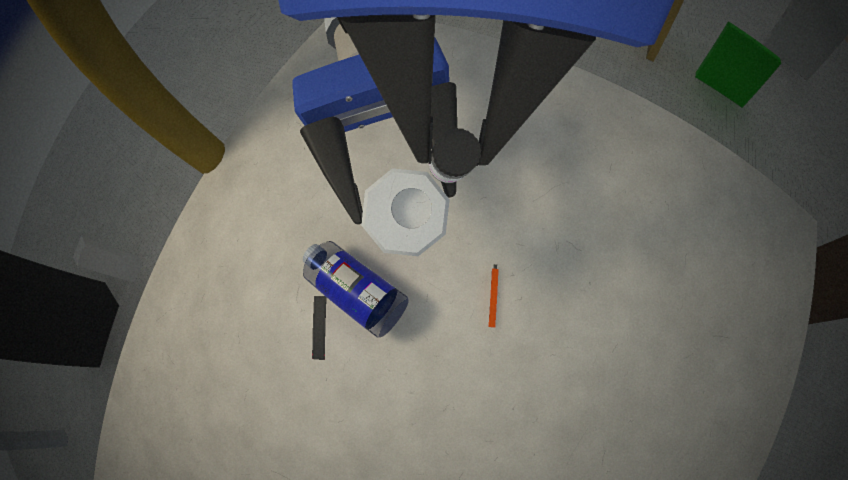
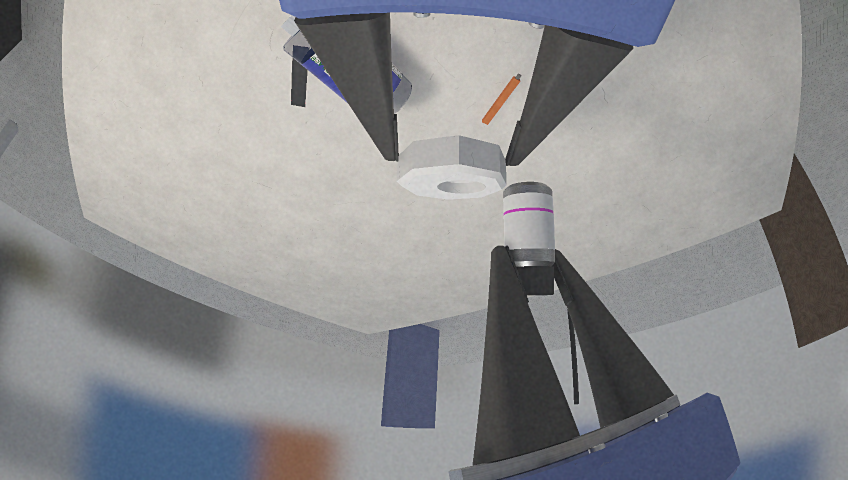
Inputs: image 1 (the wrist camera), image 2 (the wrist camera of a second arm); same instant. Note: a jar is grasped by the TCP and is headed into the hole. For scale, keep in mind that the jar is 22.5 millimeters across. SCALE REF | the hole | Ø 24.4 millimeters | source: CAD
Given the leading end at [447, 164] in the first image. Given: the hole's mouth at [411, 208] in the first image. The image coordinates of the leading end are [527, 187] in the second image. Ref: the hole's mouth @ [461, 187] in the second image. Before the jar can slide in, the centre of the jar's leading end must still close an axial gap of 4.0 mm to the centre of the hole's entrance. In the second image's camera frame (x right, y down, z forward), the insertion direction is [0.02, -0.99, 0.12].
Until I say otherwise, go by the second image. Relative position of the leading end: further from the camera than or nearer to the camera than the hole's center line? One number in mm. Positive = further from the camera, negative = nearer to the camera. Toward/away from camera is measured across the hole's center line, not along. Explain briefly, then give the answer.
Leading end at [527, 187], hole at [461, 187]
Gap along the axis ≈ 4.0 mm
Pushed straight in, it lands at [526, 179]
Its miss has a component of 7.4 px nearer to the camera
Scale that way ≈ 0.6 px/mm
Offset = 7.4 / 0.6 = 12.3 mm
Final answer: -12.3
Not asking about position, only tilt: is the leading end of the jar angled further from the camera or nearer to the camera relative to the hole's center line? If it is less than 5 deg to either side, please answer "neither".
neither
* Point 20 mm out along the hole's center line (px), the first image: [410, 208]
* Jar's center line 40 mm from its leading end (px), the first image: [455, 153]
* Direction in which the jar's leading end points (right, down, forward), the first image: [-0.02, -0.09, 1.00]
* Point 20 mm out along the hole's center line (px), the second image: [461, 227]
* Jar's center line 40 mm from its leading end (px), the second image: [529, 276]
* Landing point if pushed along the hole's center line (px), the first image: [447, 165]
